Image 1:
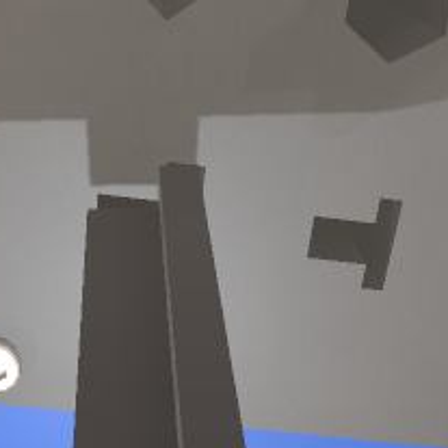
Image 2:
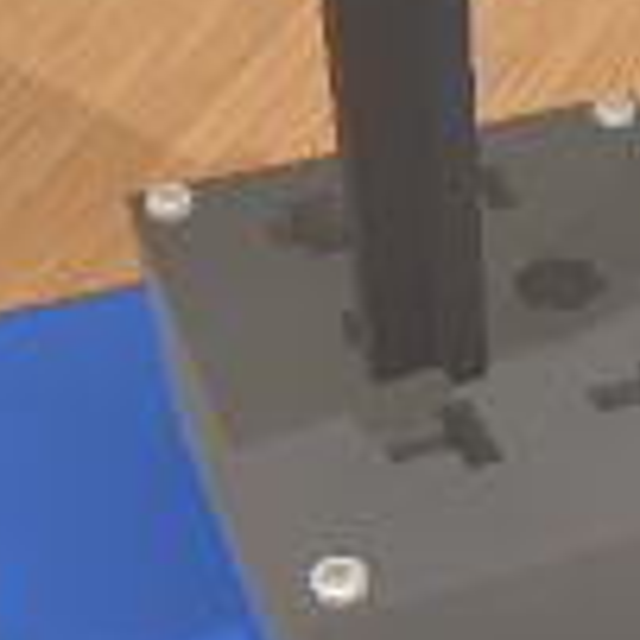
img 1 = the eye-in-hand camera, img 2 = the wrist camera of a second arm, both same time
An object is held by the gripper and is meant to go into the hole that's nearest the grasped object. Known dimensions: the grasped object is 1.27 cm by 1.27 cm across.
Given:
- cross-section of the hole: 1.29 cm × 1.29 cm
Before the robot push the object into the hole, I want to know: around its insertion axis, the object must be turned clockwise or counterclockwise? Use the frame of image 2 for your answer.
Clockwise

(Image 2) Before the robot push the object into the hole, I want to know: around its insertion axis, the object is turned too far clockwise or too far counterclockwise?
Too far counterclockwise

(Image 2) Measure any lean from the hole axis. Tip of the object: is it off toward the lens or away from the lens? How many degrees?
Away from the lens, 4°

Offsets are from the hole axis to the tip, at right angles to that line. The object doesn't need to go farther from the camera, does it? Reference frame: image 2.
No, it doesn't.

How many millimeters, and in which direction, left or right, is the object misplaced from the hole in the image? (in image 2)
1.5 mm, left

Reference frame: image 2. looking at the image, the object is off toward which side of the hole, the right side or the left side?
the left side
